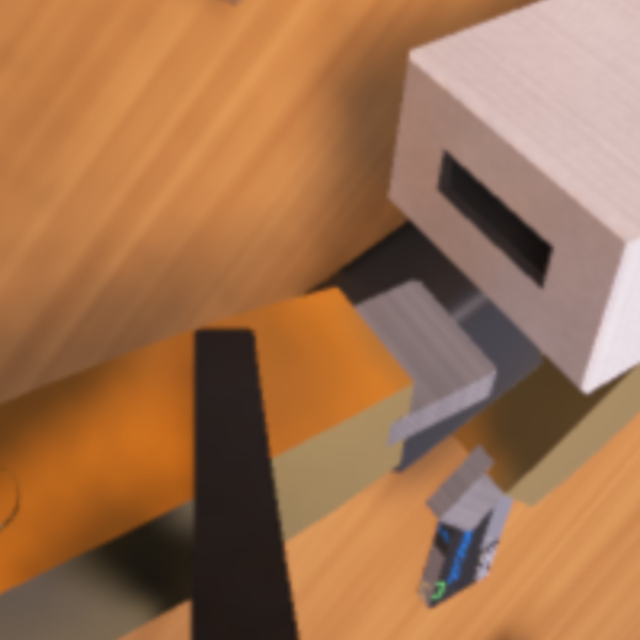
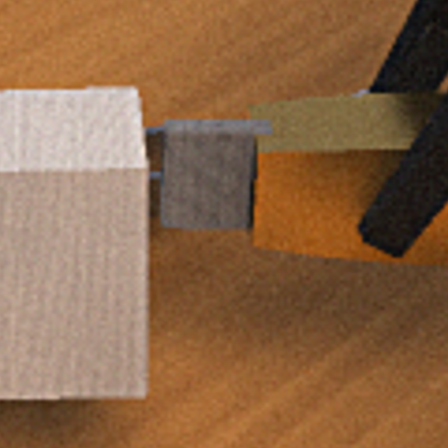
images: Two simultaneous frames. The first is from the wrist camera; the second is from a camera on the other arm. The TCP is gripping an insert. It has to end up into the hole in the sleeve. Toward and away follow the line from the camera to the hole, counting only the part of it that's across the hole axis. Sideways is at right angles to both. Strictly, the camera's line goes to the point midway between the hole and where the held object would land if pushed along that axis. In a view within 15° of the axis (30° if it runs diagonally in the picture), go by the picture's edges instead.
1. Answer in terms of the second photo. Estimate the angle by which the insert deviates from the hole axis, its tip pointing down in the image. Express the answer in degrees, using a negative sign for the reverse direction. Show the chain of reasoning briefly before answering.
Tip at (162, 173)
20 mm back along its center line: (332, 176)
If it were straight, that would be at (333, 170)
The difference has a component of 5.8 px down in the image
At about 8.52 px/mm, that's 5.8 / 8.52 = 0.7 mm
Its tail end leans asin(0.7 / 20) = 2° that way, so its tip points up in the image
Final answer: -2
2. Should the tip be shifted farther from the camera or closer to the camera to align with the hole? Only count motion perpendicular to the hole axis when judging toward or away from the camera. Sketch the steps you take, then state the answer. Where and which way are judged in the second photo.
The second photo: tip at (162, 173), hole at (143, 240)
The first photo: tip at (454, 334), hole at (491, 217)
Let g be the gap along the axis, d the offset away from the second photo's camera, and s the offset downward in the second photo
s ≈ -7.6 mm
In the second photo it looks 2.5 mm out along the axis: 1.0 g - 0.05 d = 2.5
In the first photo it looks 8.5 mm out along the axis: 0.83 g + 0.56 d + 0.05 s = 8.5
Solving: g = 3.1 mm, d = 11.3 mm
Final answer: closer
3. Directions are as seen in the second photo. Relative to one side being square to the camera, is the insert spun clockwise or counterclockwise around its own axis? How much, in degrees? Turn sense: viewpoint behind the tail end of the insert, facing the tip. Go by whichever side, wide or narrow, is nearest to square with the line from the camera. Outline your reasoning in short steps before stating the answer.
Across its tip, its midline runs from (160, 218) to (164, 128)
Square to the camera, that would run from (162, 225) to (162, 122)
So it's rolled about 28° counterclockwise
Final answer: 28 degrees counterclockwise
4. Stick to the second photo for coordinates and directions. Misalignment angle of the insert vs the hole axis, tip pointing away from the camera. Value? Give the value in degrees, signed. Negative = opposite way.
-2
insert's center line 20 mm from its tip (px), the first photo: (280, 416)
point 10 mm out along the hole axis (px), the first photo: (407, 257)
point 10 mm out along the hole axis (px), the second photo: (232, 238)
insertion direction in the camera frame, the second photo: [-1.00, 0.02, 0.05]
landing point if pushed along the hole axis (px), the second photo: (136, 174)
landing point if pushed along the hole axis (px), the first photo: (477, 322)
